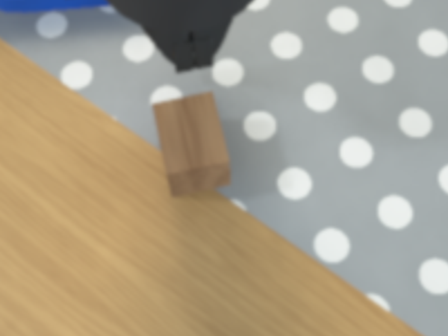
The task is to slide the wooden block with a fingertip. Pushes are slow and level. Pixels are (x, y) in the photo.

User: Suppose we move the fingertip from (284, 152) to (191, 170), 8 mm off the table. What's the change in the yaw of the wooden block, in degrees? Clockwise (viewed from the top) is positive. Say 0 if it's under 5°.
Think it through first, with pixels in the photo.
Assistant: In the photo, it goes mostly left.
The center of mass is at (192, 144). Projected to the push's height, it's at (192, 151).
The push's line passes below the center of mass.
Pushing left, below the center of mass, turns it clockwise.
Answer: 62
